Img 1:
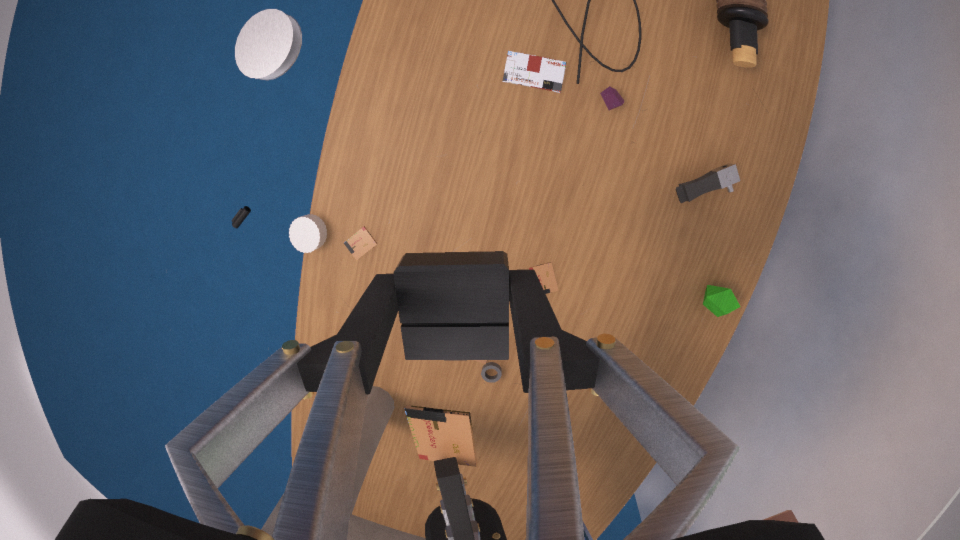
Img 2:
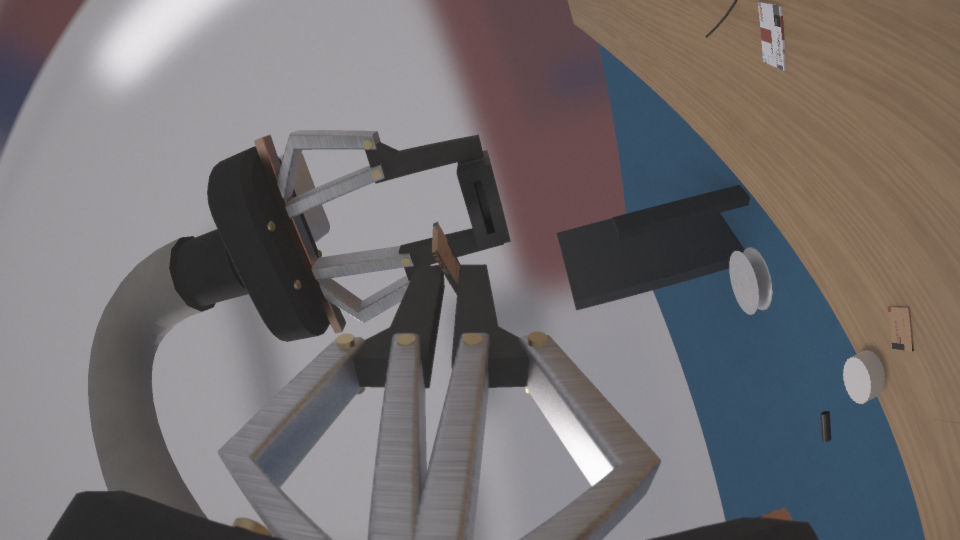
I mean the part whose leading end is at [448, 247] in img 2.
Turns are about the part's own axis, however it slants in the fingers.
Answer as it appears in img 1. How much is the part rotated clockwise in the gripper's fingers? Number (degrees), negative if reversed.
24
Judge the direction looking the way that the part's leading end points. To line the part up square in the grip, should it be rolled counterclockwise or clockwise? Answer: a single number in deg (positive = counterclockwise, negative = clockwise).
-24
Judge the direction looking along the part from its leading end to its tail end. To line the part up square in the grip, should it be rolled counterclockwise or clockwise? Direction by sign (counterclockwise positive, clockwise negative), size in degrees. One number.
24
